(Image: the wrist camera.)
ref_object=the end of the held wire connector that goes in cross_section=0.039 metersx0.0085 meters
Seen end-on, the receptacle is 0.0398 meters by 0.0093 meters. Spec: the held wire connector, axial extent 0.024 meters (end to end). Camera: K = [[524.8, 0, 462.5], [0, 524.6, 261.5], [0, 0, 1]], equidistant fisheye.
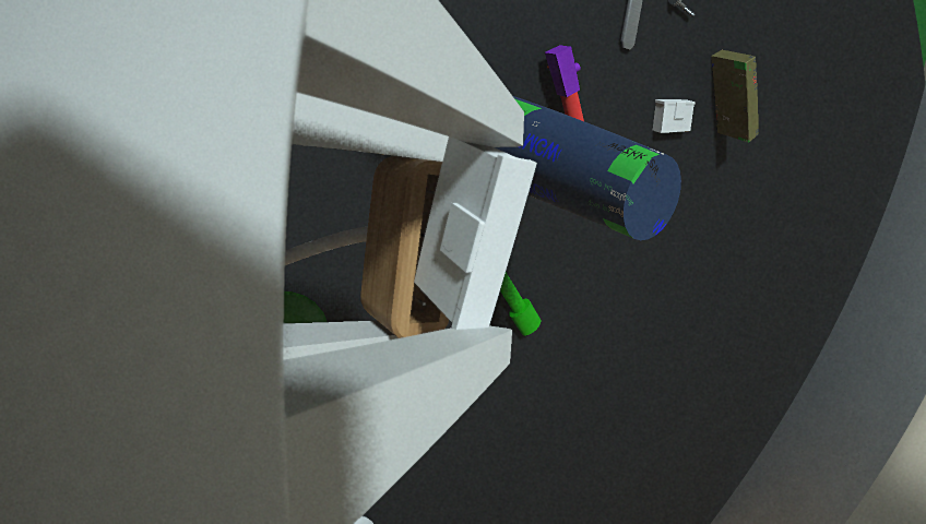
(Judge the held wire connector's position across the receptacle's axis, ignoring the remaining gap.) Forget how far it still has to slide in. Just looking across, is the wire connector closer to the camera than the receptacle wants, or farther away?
closer
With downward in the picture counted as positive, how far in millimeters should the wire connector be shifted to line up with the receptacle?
+10.4 mm
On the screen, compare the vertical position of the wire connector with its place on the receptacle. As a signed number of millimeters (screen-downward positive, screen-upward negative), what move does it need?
+10.4 mm
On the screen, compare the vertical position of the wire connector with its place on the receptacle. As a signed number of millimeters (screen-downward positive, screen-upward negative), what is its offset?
-10.4 mm
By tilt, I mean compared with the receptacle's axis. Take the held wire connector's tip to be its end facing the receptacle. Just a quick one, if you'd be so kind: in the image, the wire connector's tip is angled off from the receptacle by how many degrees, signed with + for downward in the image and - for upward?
-11.0°
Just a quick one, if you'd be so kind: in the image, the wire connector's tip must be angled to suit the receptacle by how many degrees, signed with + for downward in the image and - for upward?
+11.0°
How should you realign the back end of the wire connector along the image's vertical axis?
Tilt it up
